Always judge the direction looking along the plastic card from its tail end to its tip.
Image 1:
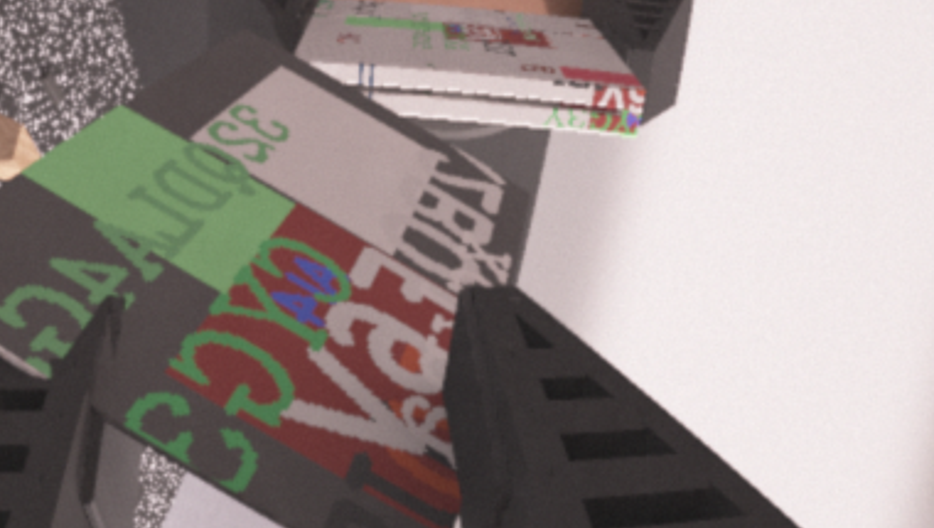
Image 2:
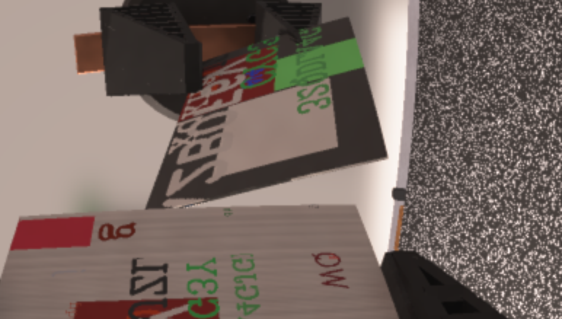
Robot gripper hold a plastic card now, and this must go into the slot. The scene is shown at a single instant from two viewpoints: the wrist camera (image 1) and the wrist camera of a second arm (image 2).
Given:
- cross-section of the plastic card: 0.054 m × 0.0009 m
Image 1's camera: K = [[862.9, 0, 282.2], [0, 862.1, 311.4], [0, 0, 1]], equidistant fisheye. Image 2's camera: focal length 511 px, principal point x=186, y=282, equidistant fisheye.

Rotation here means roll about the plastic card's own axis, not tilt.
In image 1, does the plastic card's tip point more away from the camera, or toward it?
Away

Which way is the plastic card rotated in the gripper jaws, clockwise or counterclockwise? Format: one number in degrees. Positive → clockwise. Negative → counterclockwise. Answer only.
26.0

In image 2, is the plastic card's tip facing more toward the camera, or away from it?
Toward
